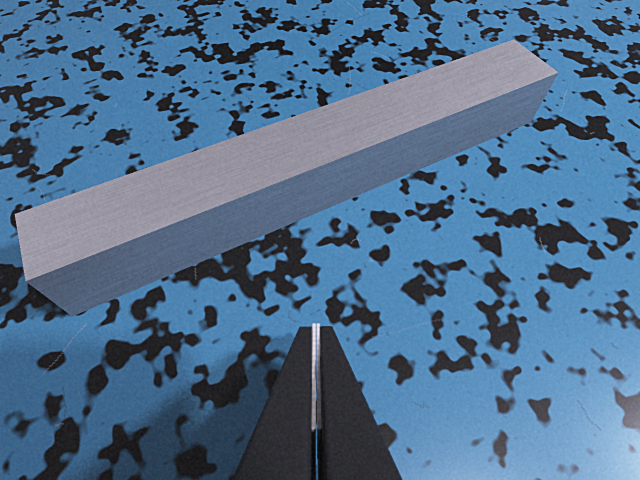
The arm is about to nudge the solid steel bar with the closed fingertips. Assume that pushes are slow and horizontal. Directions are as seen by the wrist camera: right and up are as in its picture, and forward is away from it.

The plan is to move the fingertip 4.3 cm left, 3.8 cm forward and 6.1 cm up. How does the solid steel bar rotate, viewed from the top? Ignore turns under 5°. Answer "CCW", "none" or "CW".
CW

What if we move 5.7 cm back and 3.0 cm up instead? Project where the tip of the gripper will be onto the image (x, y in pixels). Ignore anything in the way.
(311, 206)
